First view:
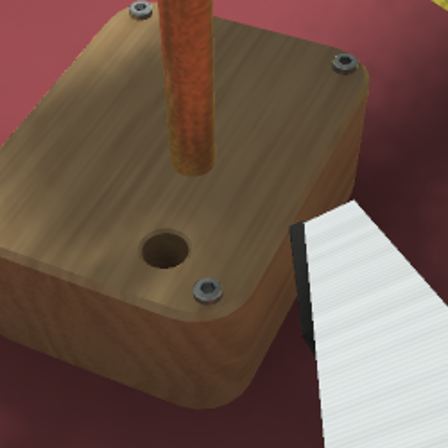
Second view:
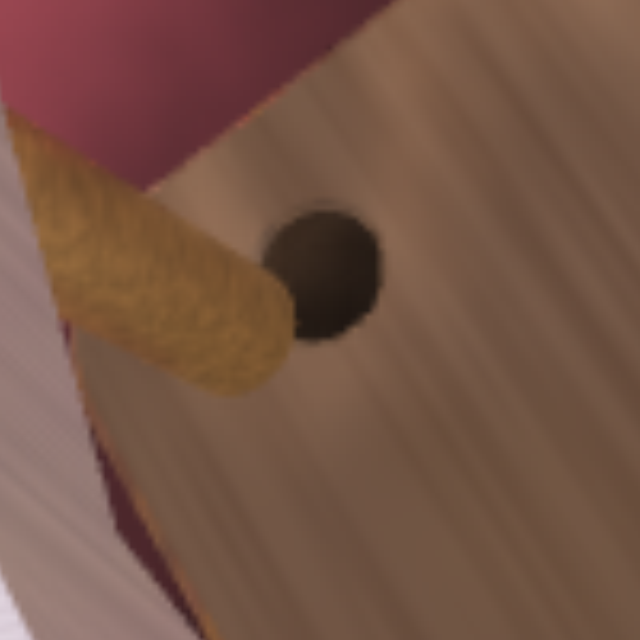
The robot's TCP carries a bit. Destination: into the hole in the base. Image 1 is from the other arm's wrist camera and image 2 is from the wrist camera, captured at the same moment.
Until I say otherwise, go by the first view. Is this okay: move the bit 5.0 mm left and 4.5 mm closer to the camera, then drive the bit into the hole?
No. Tilt the bit's tail end 2 deg farther from the camera, pivoting on its leading end. Then make that move, and slide it straight in.
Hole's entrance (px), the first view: [165, 248]
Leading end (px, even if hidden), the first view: [193, 163]
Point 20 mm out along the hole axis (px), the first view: [154, 142]
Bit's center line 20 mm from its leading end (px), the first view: [187, 39]
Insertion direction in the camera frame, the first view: [0.03, 0.53, 0.85]
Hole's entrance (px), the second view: [315, 272]
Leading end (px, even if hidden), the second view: [241, 334]
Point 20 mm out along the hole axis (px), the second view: [138, 153]
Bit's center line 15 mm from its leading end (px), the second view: [76, 240]
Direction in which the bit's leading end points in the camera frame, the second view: [0.47, 0.39, 0.79]
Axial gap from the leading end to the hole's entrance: 11.9 mm
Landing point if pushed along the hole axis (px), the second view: [340, 392]
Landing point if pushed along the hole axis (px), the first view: [196, 224]
